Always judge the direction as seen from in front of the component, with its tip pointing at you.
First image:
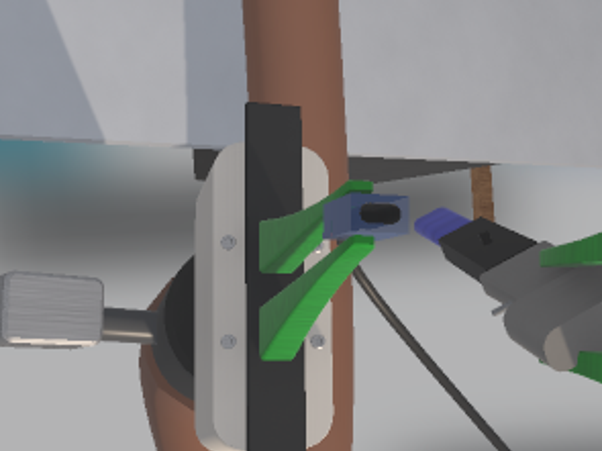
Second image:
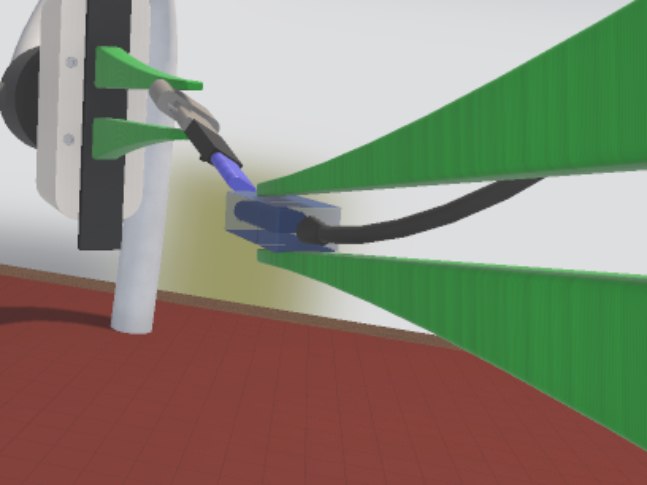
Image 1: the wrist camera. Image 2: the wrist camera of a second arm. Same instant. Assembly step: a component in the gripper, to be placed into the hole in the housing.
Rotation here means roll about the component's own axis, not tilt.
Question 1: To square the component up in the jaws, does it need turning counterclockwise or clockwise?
Counterclockwise
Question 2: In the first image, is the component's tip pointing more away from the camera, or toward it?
Away
